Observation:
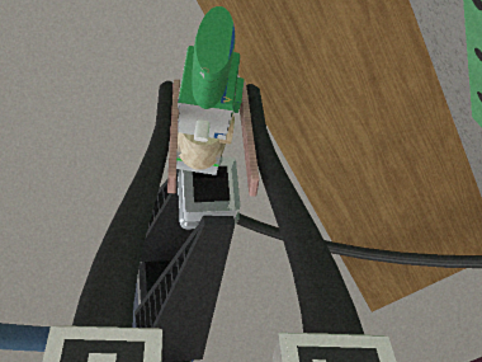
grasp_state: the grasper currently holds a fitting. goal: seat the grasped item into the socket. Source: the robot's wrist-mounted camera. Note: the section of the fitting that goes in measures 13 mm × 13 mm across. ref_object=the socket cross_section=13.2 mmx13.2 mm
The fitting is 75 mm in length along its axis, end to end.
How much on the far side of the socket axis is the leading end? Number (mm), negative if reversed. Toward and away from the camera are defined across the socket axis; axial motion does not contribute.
3.3
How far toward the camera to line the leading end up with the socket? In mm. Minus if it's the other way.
3.3
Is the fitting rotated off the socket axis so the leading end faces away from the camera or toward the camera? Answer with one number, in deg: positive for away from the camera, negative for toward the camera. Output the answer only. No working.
0
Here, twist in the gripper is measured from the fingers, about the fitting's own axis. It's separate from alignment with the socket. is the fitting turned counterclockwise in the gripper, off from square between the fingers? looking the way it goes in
no
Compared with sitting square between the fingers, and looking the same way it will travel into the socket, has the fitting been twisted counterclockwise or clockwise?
clockwise
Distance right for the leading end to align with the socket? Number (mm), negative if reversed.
6.1
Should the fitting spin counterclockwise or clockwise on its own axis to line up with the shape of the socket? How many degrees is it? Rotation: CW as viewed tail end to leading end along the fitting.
12 degrees counterclockwise
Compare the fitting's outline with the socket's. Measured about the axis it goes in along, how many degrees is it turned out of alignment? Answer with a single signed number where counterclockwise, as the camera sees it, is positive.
-12 degrees
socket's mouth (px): (210, 183)
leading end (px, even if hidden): (199, 153)
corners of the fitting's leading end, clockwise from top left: (183, 133), (219, 139), (214, 174), (177, 168)
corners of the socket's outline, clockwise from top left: (191, 167), (227, 165), (230, 200), (194, 202)
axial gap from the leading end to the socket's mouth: 20.9 mm
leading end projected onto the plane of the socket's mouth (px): (196, 172)
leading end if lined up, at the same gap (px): (215, 166)
